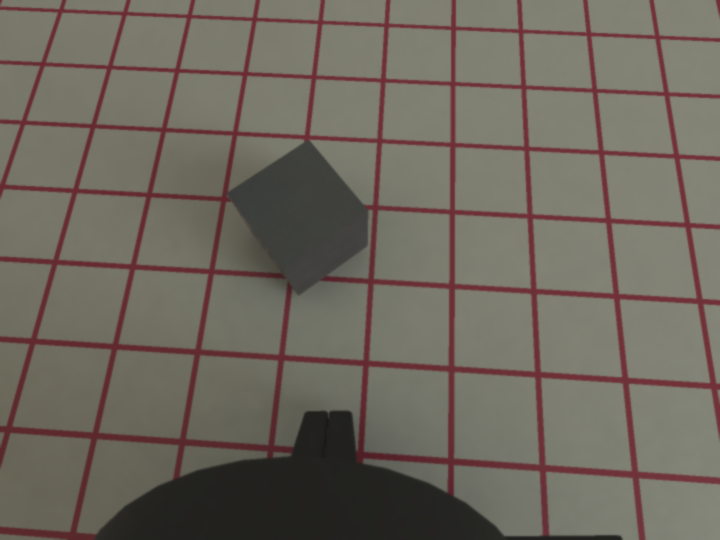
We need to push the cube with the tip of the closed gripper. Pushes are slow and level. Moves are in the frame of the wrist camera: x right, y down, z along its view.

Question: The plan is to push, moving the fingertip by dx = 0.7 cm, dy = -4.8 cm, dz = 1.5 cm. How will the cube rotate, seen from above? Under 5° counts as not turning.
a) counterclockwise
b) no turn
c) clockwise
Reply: a
